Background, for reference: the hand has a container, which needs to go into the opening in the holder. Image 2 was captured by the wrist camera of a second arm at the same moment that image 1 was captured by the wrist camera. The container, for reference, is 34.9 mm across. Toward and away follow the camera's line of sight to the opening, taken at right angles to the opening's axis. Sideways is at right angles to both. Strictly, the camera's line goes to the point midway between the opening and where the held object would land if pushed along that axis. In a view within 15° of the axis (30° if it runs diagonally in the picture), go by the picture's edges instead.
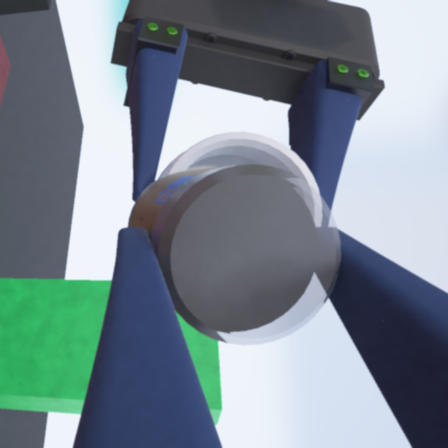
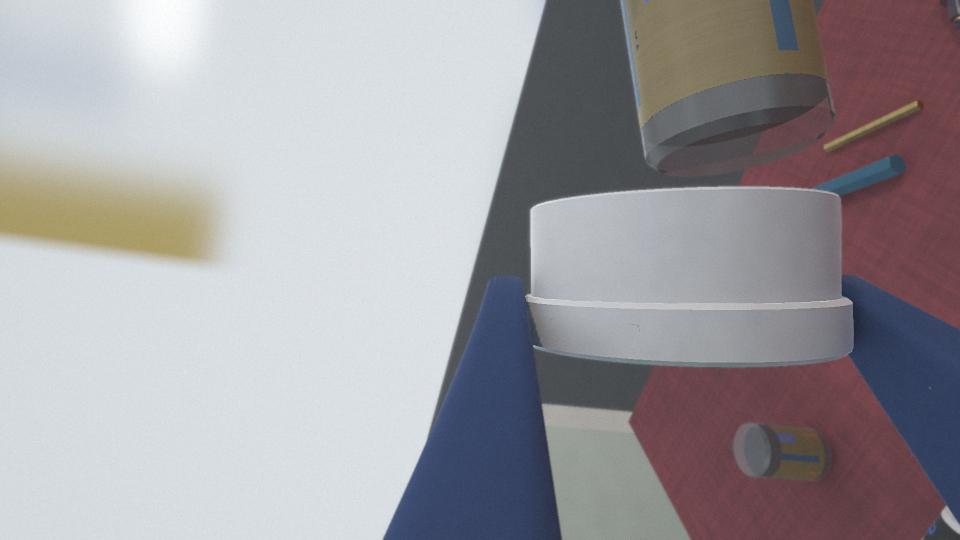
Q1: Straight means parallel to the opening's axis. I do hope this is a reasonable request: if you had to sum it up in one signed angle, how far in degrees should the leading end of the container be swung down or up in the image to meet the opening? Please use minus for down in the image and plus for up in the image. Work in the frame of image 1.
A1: -9°

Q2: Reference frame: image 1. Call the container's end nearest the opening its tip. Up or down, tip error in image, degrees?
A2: Up 9°

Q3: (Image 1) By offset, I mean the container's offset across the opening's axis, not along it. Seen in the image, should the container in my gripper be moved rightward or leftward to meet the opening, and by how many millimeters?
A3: Rightward, 19.2 mm

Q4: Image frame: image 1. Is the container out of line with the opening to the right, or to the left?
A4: left

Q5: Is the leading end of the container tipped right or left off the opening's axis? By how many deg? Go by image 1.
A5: 4° left

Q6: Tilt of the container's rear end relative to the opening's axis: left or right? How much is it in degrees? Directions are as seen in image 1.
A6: 4° right

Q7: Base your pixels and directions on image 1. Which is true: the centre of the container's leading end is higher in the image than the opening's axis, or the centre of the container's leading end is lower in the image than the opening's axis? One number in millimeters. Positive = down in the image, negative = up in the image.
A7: 7.1

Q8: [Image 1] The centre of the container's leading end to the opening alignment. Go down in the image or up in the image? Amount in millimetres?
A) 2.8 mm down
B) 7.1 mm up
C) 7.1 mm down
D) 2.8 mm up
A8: B

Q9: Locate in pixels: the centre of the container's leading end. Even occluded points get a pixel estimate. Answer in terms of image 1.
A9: [185, 230]

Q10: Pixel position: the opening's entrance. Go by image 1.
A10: [239, 210]

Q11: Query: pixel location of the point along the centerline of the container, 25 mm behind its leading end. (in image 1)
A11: [210, 240]

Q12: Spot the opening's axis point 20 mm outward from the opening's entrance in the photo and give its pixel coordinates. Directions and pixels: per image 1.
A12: [260, 202]

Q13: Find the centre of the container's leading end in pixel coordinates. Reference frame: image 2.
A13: [736, 152]

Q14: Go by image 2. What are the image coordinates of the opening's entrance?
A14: [673, 206]

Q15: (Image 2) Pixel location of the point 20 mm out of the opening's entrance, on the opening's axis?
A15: [672, 94]

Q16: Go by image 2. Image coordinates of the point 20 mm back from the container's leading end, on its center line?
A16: [720, 58]

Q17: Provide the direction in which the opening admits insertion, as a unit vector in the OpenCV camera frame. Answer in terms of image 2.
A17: [0.01, 1.00, 0.00]

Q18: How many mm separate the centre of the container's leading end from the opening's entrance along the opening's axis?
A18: 11.8 mm

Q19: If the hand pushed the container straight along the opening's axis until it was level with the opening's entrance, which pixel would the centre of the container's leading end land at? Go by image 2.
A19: [737, 212]

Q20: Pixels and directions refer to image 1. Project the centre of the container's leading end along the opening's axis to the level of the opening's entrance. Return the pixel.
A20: [178, 232]
